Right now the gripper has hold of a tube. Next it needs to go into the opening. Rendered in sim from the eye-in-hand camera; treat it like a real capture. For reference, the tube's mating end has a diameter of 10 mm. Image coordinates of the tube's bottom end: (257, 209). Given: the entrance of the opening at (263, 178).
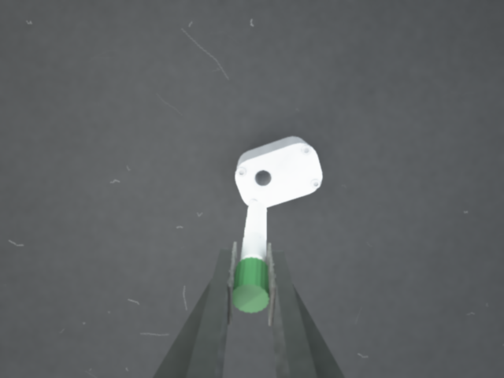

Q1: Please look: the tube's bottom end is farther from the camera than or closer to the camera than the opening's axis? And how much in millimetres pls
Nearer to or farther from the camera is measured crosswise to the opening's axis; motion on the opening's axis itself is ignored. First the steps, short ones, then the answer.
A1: Tip at (257, 209), opening at (263, 178)
Gap along the axis ≈ 20.0 mm
Pushed straight in, it lands at (256, 196)
Its miss has a component of 16.7 px farther from the camera
Scale that way ≈ 1.5 px/mm
Offset = 16.7 / 1.5 = 11.1 mm
Answer: Farther, 11.1 mm
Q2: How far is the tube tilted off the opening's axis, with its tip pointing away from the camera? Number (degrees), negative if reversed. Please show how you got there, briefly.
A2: If it were straight, the tube would be seen about 24° from end-on
It's seen about 27° from end-on
Its back end leans 27 - 24 = 3° farther from the camera, so its tip points closer to the camera
Answer: -3
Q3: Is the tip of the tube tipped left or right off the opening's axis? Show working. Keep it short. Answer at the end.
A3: Tip at (257, 209)
50 mm back along its center line: (252, 270)
If it were straight, that would be at (259, 264)
The difference has a component of 8.0 px left
At about 2.66 px/mm, that's 8.0 / 2.66 = 3.0 mm
Its back end leans asin(3.0 / 50) = 3° that way, so its tip points right
Answer: Right
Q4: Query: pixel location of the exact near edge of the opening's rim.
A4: (262, 170)
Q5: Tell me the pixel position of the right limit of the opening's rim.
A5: (271, 178)
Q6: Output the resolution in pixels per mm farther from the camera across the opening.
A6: 1.5
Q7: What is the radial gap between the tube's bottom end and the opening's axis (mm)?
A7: 12.1 mm
